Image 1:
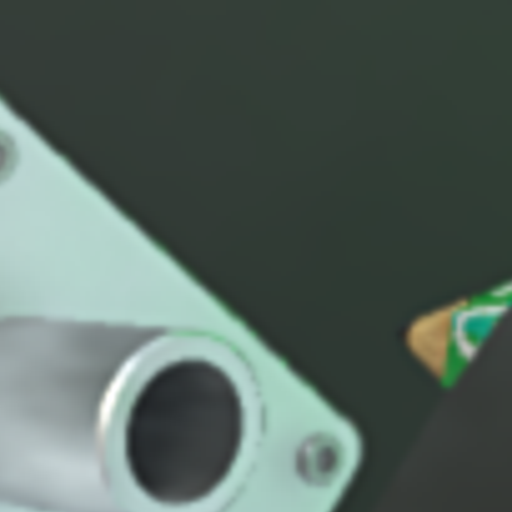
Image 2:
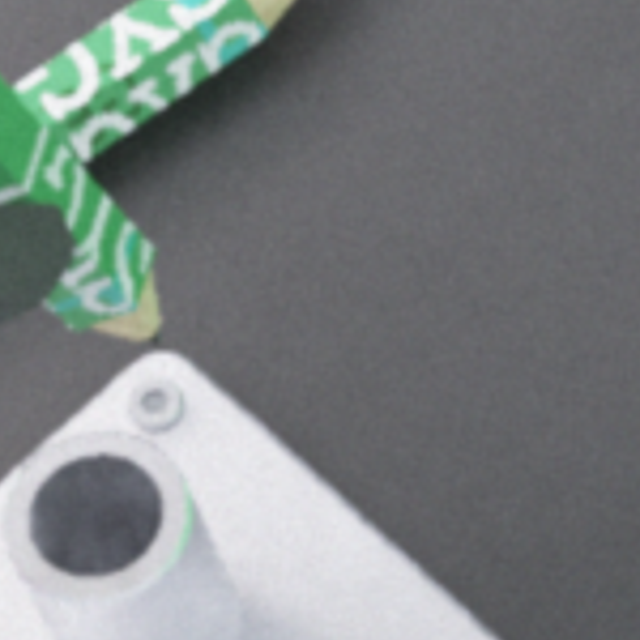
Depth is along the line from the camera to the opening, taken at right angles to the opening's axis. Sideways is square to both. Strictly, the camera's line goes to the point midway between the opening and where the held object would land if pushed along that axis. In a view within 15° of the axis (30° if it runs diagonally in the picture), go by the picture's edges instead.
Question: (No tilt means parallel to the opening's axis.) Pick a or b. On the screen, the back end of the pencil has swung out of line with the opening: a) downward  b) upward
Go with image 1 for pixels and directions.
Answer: a
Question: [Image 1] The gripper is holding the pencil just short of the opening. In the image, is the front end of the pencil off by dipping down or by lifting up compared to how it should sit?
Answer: up
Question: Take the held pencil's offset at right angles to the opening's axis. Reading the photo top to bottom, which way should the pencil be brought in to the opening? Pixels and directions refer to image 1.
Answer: Toward the bottom
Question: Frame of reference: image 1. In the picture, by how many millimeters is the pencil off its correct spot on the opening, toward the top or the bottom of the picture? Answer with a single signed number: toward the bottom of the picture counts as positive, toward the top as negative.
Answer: -10 mm
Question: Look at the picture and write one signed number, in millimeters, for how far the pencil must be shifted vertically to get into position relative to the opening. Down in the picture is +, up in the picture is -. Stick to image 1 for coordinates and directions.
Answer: +10 mm
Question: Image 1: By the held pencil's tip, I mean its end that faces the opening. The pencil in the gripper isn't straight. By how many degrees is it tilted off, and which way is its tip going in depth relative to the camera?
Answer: 8.5°, tip away from the camera
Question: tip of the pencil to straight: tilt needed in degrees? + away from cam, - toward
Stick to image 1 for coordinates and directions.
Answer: -8.5°
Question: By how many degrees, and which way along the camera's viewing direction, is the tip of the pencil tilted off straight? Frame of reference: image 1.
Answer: 8.5° away from the camera
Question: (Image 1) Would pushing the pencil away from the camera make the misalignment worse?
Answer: Yes
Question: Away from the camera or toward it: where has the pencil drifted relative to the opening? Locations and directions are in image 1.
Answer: Away from it
